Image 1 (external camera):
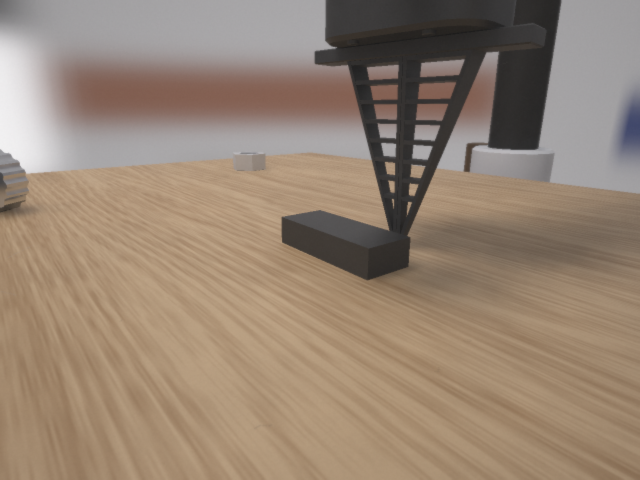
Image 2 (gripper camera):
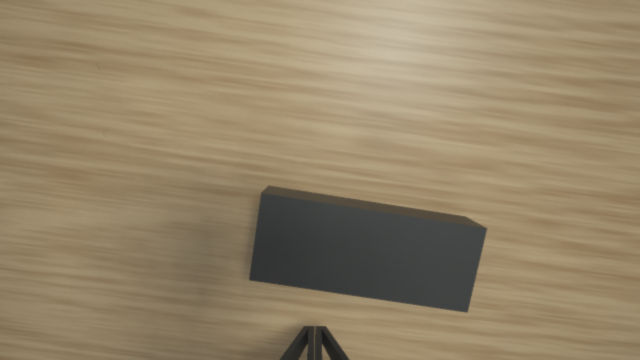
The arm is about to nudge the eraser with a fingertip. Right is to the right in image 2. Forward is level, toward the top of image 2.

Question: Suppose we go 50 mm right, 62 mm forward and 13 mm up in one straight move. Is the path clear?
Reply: No
